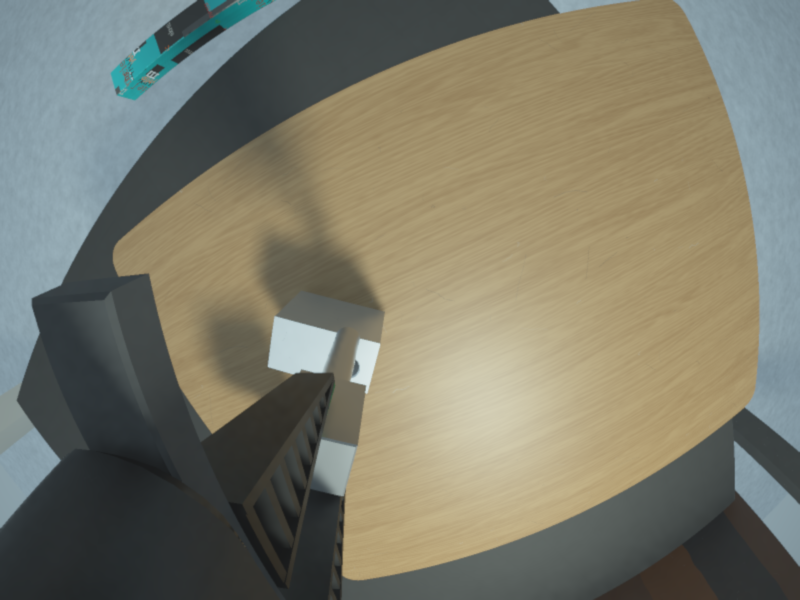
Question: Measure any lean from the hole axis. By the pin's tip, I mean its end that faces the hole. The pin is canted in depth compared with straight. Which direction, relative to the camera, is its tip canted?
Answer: Toward the camera
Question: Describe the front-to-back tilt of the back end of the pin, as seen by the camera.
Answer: Leaning away from the camera
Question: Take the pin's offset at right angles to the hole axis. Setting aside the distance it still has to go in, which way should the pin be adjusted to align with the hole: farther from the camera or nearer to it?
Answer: Farther
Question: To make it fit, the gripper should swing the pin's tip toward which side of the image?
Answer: Right
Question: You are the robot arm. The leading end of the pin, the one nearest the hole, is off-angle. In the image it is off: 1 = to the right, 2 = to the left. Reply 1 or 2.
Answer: 2
